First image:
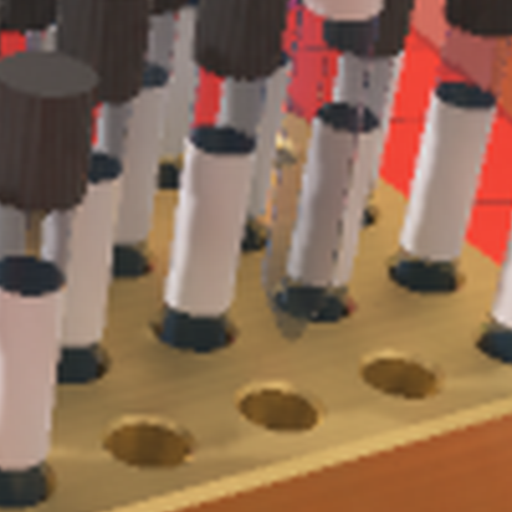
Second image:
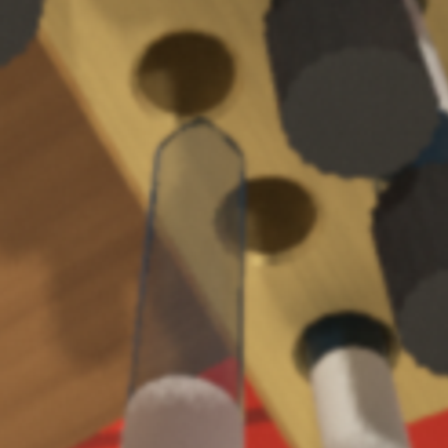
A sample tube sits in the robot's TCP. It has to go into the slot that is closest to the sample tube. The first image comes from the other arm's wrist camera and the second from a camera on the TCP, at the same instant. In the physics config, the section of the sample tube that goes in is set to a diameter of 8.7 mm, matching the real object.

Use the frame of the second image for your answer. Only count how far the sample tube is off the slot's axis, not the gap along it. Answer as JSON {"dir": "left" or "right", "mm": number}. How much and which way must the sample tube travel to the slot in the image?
{"dir": "left", "mm": 1}
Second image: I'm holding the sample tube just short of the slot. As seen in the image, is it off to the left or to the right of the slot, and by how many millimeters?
To the right, 1 mm
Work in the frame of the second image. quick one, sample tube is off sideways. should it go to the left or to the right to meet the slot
to the left
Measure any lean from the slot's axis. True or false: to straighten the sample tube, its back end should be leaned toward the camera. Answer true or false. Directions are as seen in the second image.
false
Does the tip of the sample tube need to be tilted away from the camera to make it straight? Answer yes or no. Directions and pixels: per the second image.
no
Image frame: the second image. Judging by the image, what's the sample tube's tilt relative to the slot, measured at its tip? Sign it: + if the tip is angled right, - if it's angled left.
5°
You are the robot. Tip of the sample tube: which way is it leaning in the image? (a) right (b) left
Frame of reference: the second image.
a
